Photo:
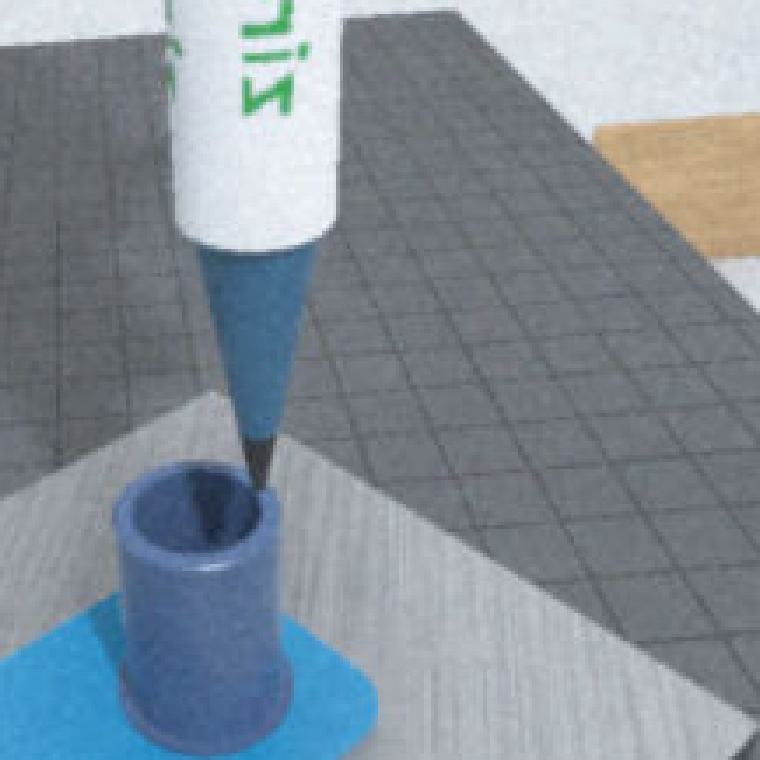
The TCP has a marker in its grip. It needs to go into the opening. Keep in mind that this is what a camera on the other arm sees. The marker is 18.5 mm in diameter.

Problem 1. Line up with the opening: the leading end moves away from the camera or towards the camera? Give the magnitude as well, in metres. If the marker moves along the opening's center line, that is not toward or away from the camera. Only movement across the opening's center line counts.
away, 0.0073 m
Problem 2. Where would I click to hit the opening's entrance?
(196, 510)
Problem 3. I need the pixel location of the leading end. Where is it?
(259, 488)
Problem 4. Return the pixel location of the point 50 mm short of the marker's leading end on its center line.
(254, 139)
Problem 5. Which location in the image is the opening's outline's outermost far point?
(196, 470)
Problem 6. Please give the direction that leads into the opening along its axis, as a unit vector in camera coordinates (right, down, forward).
[0.06, 0.83, 0.56]
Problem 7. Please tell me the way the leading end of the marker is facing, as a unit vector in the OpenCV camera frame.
[0.06, 0.83, 0.56]
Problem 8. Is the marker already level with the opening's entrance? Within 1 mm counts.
no
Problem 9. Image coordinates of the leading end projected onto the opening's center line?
(193, 457)
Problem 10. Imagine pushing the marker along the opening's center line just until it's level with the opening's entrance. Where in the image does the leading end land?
(260, 542)
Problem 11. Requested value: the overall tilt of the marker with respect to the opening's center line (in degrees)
0.0°
